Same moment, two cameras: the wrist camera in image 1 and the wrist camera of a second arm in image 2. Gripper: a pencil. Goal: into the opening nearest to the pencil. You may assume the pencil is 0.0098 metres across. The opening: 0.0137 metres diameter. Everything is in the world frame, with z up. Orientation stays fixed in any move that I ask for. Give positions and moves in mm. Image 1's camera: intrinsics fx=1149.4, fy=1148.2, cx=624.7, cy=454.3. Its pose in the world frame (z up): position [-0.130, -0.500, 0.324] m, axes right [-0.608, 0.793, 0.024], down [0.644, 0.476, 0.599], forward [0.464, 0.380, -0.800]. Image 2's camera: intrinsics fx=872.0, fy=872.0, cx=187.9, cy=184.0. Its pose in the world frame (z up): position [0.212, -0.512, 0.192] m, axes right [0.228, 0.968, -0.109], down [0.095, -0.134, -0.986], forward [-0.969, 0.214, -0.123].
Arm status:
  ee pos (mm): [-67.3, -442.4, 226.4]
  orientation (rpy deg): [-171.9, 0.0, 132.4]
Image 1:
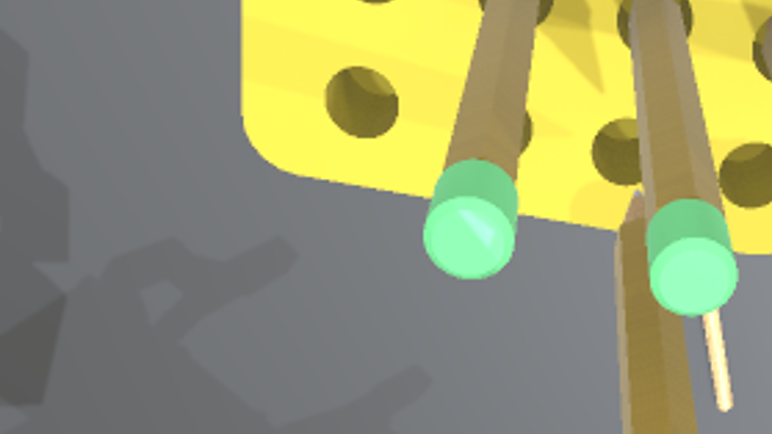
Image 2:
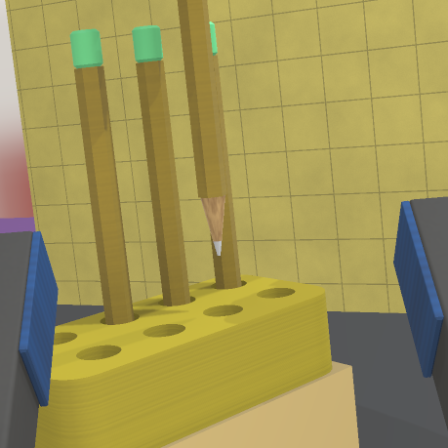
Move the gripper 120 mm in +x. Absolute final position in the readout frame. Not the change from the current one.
[52.7, -442.4, 226.4]
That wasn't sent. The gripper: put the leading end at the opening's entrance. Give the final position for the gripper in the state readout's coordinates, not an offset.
[-66.2, -443.3, 207.8]
